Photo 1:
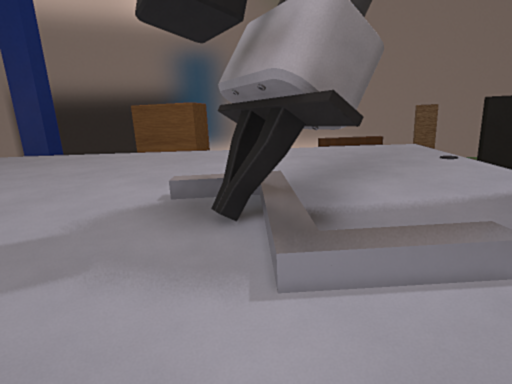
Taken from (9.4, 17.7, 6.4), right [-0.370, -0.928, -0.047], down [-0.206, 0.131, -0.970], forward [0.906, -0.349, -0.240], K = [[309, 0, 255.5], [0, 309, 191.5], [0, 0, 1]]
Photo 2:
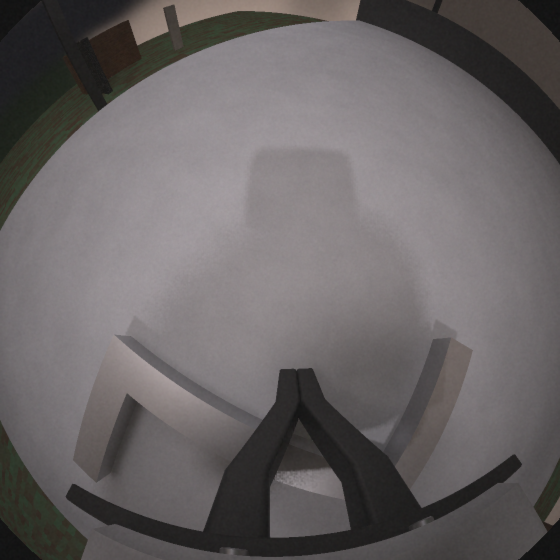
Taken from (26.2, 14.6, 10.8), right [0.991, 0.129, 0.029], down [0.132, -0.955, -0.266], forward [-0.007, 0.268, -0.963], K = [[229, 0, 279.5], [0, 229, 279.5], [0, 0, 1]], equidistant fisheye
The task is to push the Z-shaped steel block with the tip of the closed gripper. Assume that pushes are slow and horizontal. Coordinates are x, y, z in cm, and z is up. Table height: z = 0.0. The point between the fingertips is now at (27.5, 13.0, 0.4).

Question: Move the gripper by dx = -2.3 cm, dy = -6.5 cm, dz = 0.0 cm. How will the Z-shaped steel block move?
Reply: It slides along with almost no turn.
